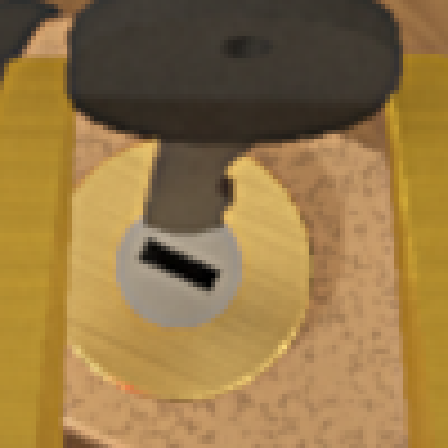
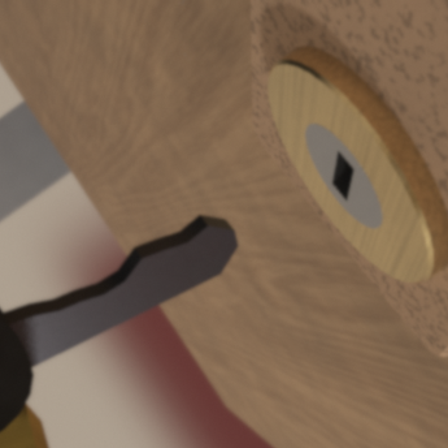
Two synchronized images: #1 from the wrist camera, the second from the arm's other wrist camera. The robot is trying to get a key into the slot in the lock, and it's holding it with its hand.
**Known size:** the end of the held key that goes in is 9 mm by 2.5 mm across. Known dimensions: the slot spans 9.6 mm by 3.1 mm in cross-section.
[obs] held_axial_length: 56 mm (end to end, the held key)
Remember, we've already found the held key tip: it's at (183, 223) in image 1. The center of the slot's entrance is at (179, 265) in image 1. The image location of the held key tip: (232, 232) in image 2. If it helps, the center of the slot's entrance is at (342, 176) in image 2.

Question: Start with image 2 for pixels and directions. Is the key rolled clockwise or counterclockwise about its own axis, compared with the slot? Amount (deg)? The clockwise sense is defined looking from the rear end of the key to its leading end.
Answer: counterclockwise, 25 degrees

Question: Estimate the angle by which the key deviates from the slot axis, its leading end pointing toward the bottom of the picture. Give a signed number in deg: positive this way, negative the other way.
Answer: 8

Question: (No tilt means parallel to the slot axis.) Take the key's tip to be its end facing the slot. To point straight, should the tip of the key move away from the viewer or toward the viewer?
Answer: toward

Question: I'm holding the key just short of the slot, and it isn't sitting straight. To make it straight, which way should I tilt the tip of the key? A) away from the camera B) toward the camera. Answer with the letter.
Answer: B

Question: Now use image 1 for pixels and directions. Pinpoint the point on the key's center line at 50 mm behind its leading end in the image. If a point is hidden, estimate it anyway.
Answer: (244, 28)

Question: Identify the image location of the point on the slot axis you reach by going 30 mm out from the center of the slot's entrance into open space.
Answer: (167, 204)

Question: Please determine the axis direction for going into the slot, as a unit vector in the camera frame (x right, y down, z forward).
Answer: [-0.04, 0.29, 0.96]

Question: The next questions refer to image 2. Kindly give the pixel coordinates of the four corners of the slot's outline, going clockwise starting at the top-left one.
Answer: (338, 149), (354, 169), (347, 201), (332, 183)

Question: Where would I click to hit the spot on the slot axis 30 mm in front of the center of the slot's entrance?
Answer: (134, 316)

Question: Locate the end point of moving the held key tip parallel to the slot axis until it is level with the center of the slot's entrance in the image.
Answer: (333, 164)

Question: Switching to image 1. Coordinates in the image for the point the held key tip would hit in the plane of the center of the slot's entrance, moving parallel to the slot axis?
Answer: (187, 251)

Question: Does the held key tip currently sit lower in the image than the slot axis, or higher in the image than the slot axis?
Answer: higher
